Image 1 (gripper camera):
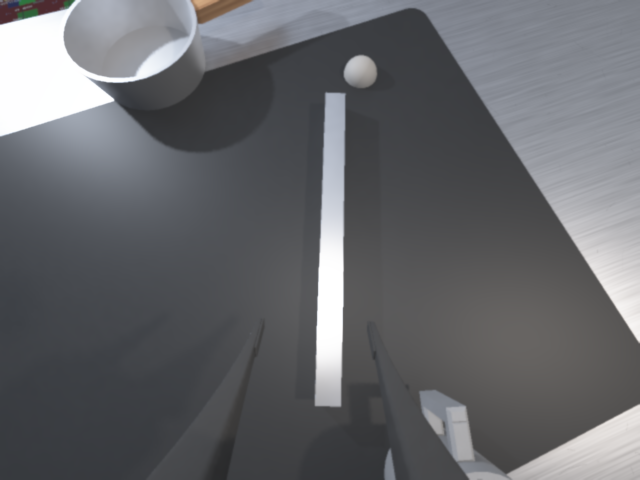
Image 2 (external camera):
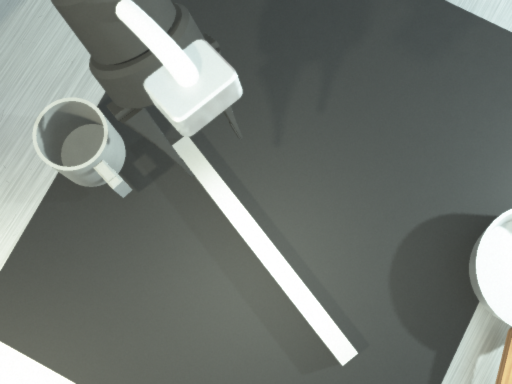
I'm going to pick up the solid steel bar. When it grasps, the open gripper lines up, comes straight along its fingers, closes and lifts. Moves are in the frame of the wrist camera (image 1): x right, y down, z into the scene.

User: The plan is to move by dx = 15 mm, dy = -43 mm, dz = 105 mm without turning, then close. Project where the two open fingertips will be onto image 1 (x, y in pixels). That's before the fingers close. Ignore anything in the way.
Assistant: (305, 236) and (366, 237)

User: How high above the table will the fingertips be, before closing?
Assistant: 24 mm

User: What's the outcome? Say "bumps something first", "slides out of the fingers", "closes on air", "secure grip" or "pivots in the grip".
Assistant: closes on air
